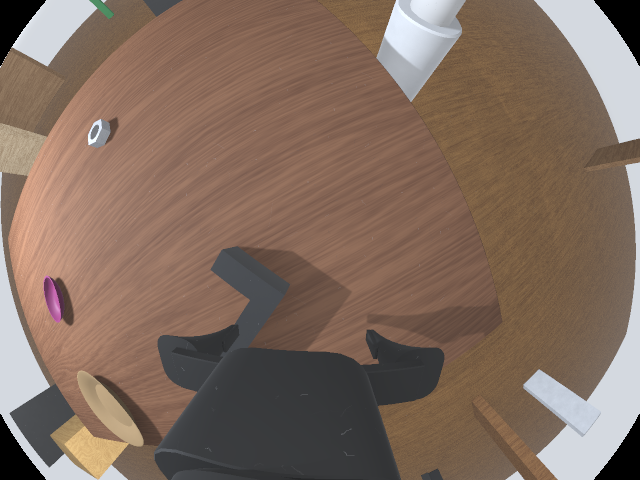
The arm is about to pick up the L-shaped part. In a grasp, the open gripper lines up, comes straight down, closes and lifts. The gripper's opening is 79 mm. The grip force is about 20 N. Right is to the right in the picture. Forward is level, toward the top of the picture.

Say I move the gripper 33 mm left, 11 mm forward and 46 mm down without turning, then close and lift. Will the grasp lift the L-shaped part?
Yes

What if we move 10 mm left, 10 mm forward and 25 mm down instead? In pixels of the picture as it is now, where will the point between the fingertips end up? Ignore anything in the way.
[289, 306]

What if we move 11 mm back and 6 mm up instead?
[301, 353]
